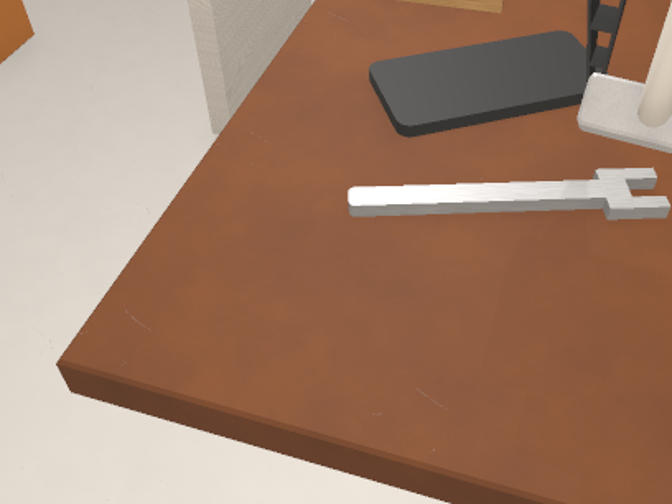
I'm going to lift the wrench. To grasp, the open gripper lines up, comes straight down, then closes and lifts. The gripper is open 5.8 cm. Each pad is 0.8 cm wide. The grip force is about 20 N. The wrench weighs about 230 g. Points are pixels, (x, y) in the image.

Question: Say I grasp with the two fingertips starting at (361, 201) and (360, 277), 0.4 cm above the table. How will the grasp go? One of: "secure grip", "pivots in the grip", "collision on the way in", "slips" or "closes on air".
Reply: collision on the way in
